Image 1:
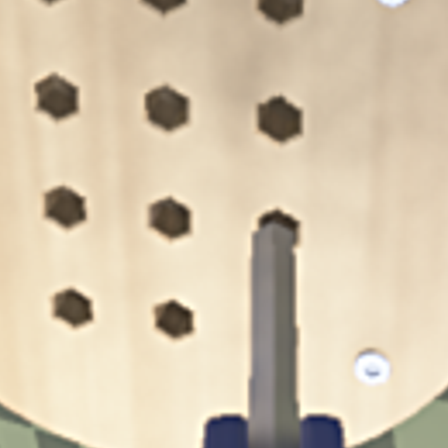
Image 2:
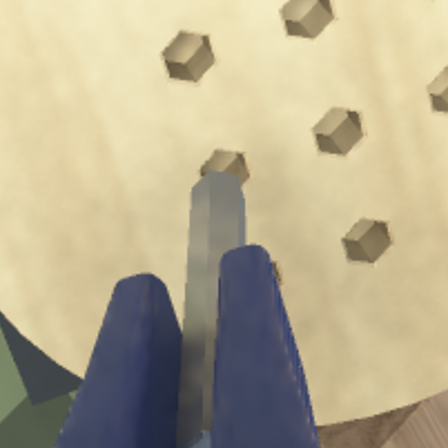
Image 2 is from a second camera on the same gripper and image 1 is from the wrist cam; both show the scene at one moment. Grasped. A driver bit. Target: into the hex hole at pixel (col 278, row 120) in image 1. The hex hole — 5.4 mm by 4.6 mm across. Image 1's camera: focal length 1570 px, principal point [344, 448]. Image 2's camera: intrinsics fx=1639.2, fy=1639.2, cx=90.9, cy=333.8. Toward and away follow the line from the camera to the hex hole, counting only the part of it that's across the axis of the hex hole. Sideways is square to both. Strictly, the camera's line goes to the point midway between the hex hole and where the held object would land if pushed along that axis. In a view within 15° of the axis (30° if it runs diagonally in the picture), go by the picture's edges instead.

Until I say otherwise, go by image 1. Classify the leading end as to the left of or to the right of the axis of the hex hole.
Right

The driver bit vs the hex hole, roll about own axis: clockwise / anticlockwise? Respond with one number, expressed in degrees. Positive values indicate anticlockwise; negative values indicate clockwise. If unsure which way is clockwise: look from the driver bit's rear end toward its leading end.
0

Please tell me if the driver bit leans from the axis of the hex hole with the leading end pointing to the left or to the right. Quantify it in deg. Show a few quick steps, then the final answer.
Leading end at [273, 241]
20 mm back along its center line: [273, 368]
If it were straight, that would be at [226, 345]
The difference has a component of 52.5 px to the right
At about 11.34 px/mm, that's 52.5 / 11.34 = 4.6 mm
Its rear end leans asin(4.6 / 20) = 13° that way, so its leading end points to the left
=> Left, 13°

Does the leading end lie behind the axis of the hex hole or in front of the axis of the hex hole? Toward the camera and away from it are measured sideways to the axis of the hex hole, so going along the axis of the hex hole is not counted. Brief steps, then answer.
Image 1: leading end at [273, 241], hex hole at [278, 120]
Image 2: leading end at [218, 193], hex hole at [225, 174]
Let g be the gap along the axis, d the offset away from image 1's camera, and s the offset to the right in image 1
s ≈ 4.7 mm
In image 1 it looks 10.6 mm out along the axis: 0.44 g + 0.9 d - 0.03 s = 10.6
In image 2 it looks 1.1 mm out along the axis: 0.44 g - 0.74 d - 0.51 s = 1.1
Solving: g = 15.4 mm, d = 4.4 mm
=> Behind

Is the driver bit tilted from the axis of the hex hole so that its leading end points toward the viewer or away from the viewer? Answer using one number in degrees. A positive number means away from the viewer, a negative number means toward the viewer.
-1
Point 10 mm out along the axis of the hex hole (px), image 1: [258, 160]
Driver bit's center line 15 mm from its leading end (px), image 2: [217, 260]
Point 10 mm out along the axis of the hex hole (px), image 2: [249, 215]
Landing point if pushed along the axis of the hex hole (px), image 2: [183, 131]
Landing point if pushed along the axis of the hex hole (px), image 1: [302, 175]

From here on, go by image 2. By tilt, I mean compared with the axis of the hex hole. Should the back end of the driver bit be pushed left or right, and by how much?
Right, 10°
